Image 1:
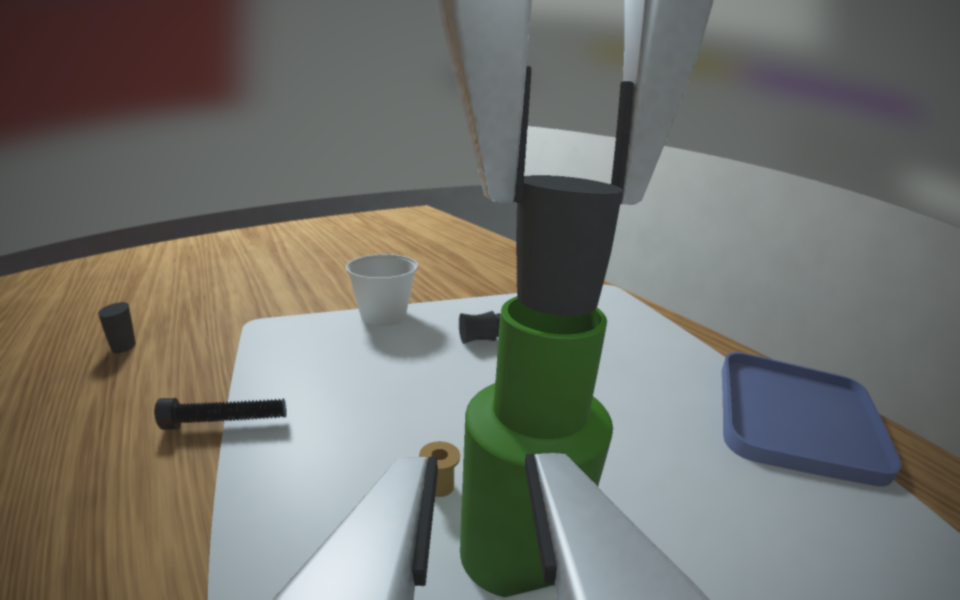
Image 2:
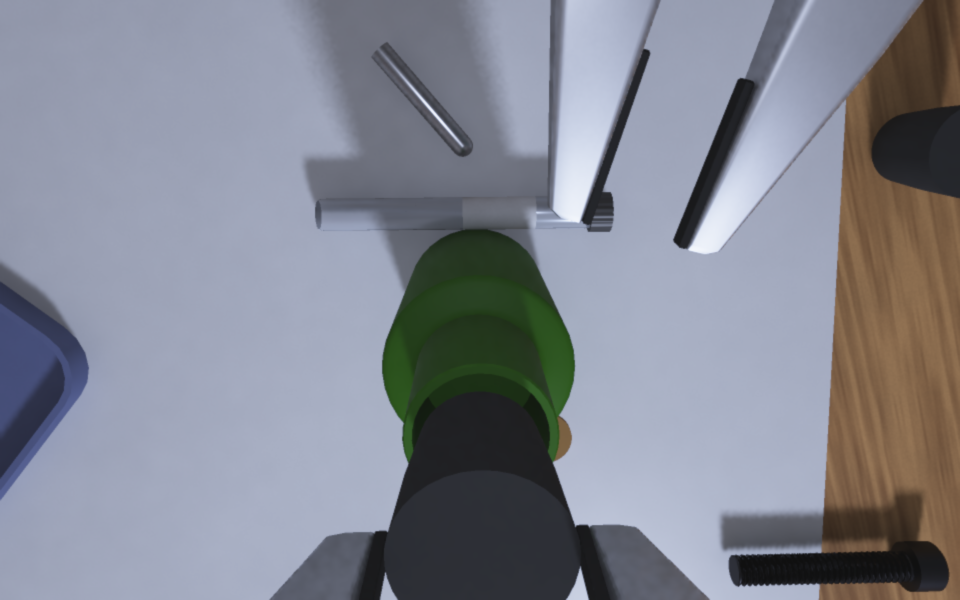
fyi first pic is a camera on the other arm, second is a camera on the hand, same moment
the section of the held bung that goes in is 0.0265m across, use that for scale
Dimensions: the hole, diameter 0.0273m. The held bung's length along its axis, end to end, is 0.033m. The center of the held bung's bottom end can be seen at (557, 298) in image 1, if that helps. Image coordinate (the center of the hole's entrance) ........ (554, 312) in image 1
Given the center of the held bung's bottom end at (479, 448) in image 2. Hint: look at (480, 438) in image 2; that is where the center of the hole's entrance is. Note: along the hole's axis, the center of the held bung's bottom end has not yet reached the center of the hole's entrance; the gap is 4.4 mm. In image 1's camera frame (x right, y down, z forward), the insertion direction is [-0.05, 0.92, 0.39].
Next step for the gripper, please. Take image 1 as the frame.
It's lined up and straight, so slide it straight in.
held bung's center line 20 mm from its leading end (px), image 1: (565, 230)
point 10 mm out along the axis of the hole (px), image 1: (558, 280)
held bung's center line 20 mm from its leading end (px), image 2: (481, 507)
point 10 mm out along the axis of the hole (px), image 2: (481, 463)
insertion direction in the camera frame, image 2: [-0.01, -0.26, 0.97]
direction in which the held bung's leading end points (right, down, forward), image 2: [-0.01, -0.26, 0.97]
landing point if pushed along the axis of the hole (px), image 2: (479, 437)
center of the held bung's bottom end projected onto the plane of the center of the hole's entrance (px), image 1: (555, 312)
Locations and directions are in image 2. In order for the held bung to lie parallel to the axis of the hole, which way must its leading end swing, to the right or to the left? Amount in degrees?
0 deg
